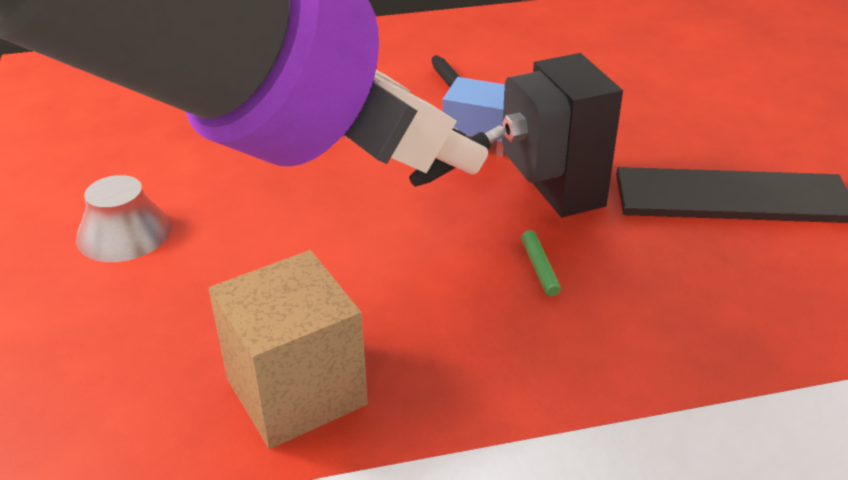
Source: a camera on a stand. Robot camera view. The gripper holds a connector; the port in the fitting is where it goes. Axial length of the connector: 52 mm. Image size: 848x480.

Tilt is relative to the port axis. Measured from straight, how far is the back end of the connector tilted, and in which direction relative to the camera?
8°, toward the camera
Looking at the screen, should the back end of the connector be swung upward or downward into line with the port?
upward
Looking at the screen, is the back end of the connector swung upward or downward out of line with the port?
downward
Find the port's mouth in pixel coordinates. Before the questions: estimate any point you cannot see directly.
(507, 129)
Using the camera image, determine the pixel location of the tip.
(502, 130)
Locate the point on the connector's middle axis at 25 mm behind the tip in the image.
(460, 154)
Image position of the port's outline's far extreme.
(505, 129)
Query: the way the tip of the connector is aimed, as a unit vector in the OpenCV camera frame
[0.80, -0.48, 0.37]
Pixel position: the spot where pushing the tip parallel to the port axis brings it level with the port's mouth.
(507, 129)
